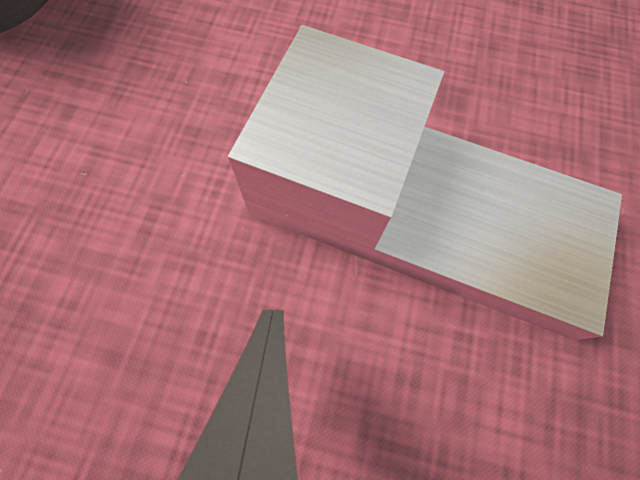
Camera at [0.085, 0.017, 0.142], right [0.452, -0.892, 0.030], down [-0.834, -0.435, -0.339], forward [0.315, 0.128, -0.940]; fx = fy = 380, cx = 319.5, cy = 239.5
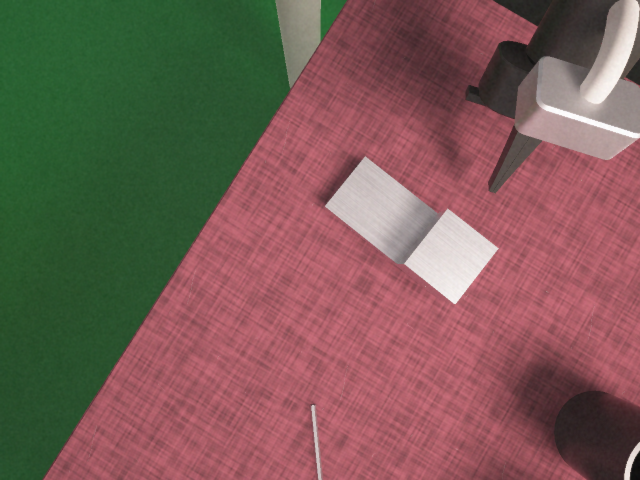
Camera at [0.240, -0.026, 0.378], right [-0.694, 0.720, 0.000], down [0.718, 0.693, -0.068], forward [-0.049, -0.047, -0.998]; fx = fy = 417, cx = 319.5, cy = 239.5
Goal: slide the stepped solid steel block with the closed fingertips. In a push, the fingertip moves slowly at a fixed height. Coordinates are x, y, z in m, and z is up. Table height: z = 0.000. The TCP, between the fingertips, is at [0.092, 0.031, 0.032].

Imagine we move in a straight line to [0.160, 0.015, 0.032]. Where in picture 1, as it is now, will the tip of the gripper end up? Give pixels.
[415, 166]

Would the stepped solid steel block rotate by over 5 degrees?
Yes

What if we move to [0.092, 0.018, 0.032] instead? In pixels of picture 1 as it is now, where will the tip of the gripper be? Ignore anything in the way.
[316, 350]

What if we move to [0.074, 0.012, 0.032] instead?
[305, 425]

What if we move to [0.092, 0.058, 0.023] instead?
[200, 291]

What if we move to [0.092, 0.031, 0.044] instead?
[269, 322]

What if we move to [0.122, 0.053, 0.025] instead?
[263, 218]

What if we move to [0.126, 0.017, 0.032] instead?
[368, 249]
